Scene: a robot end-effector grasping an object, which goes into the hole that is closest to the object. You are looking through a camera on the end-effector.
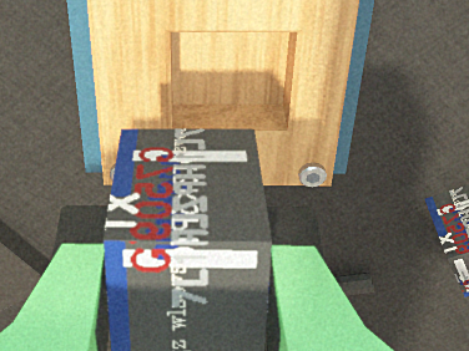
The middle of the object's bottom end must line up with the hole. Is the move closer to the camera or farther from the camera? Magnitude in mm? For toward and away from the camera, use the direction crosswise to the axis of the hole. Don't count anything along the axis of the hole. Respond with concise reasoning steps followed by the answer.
Leading end at (187, 183), hole at (231, 86)
Gap along the axis ≈ 33.0 mm
Pushed straight in, it lands at (187, 83)
Its miss has a component of 5.4 px closer to the camera
Scale that way ≈ 3.54 px/mm
Offset = 5.4 / 3.54 = 1.5 mm
Answer: farther, 1.5 mm

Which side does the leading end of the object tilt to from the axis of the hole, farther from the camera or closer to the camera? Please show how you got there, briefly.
If it were straight, the object would be seen about 43° from end-on
It's seen about 36° from end-on
Its tail end leans 43 - 36 = 7° closer to the camera, so its leading end points farther from the camera
Answer: farther

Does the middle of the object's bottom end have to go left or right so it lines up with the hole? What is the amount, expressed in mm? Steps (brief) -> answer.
Leading end at (187, 183), hole at (231, 86)
Gap along the axis ≈ 33.0 mm
Pushed straight in, it lands at (187, 83)
Its miss has a component of 44.1 px left
Scale that way ≈ 4.37 px/mm
Offset = 44.1 / 4.37 = 10.1 mm
Answer: right, 10.1 mm

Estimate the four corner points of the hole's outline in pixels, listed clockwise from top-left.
(170, 35), (298, 34), (288, 133), (171, 133)

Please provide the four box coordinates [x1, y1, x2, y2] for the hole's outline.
[170, 34, 298, 133]

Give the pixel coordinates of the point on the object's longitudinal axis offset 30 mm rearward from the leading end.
(187, 298)

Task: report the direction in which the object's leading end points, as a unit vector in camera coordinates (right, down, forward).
[0.04, -0.45, 0.89]

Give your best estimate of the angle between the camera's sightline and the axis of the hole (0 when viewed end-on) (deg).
36°

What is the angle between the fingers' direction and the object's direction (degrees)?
9°

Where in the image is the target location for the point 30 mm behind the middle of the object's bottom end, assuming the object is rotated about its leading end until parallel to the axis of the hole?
(187, 315)
